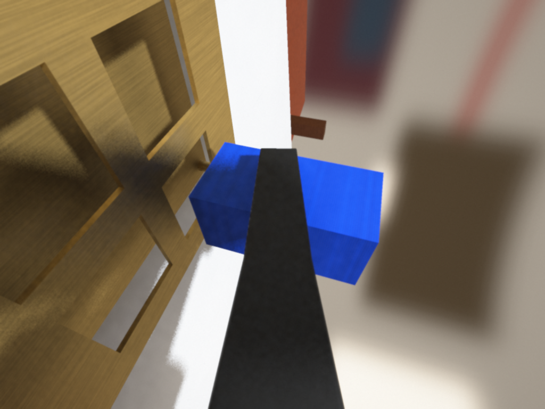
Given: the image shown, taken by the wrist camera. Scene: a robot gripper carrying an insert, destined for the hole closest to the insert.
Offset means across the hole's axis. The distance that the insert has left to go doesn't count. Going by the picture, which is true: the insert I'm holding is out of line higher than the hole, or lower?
lower
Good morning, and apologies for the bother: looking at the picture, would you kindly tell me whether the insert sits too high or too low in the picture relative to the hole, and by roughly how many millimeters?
Too low, by 1.0 mm
